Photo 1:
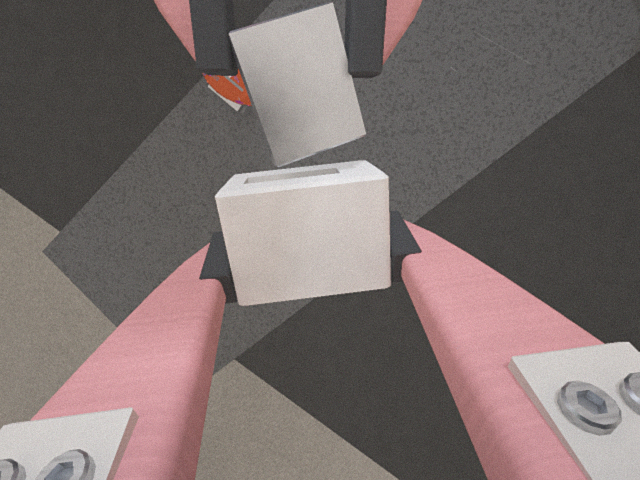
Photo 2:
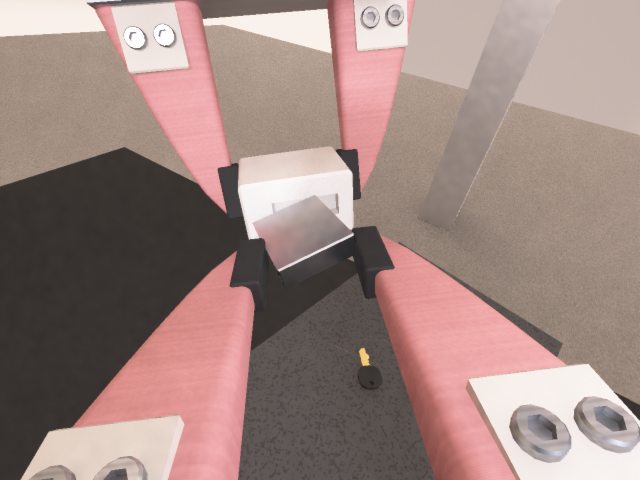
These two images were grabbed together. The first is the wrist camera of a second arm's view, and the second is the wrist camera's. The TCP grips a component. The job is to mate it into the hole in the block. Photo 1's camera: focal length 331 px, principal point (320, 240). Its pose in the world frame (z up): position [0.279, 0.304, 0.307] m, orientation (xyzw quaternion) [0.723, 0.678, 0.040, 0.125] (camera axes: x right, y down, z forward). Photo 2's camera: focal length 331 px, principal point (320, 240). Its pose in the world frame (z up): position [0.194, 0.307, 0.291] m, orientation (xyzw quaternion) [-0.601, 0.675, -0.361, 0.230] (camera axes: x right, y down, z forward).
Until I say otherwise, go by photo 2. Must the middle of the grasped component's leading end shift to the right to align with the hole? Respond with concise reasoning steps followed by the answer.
Leading end at (287, 216), hole at (306, 208)
Gap along the axis ≈ 5.0 mm
Pushed straight in, it lands at (285, 209)
Its miss has a component of 20.3 px to the left
Scale that way ≈ 3.08 px/mm
Offset = 20.3 / 3.08 = 6.6 mm
=> Yes
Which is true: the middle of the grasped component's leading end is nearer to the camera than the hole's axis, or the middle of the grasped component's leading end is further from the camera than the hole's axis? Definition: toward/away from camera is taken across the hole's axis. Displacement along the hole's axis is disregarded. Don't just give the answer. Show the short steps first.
Photo 2: leading end at (287, 216), hole at (306, 208)
Photo 1: leading end at (319, 150), hole at (292, 175)
Let g be the gap along the axis, d the offset away from photo 2's camera, and s the offset to the right in photo 2
s ≈ -6.6 mm
In photo 2 it looks 0.4 mm out along the axis: 0.47 g + 0.88 d + 0.06 s = 0.4
In photo 1 it looks 4.7 mm out along the axis: 0.98 g + 0.17 d - 0.02 s = 4.7
Solving: g = 5.0 mm, d = -1.7 mm
=> Nearer
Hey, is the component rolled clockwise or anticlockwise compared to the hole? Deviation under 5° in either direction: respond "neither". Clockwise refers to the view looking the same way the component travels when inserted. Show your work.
Across its leading end, its midline runs from (256, 231) to (317, 203)
Matched to the hole, that would run from (254, 225) to (318, 208)
So it's rolled about 11° anticlockwise
=> Anticlockwise
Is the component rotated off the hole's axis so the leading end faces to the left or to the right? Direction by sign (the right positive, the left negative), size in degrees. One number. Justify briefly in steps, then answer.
Leading end at (287, 216)
20 mm back along its center line: (311, 249)
If it were straight, that would be at (295, 252)
The difference has a component of 15.6 px to the right
At about 3.82 px/mm, that's 15.6 / 3.82 = 4.1 mm
Its tail end leans asin(4.1 / 20) = 12° that way, so its leading end points to the left
=> -12
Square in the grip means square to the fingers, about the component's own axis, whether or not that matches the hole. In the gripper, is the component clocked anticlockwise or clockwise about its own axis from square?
Anticlockwise
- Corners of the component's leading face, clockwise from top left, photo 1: (273, 165), (355, 135), (366, 135), (277, 167)
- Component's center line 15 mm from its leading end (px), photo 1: (297, 80)
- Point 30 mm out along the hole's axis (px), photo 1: (272, 25)
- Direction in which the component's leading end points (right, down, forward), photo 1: [0.30, 0.88, 0.36]
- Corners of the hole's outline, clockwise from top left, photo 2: (271, 203), (338, 193), (339, 213), (274, 224)
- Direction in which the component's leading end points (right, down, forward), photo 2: [-0.39, -0.48, 0.78]
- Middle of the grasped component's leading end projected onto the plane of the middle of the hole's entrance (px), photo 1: (321, 172)
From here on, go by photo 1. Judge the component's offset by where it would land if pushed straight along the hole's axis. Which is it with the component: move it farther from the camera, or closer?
Move it farther from the camera, 0.7 mm.
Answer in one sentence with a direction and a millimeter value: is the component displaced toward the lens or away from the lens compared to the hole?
It is displaced 0.7 mm toward the lens.
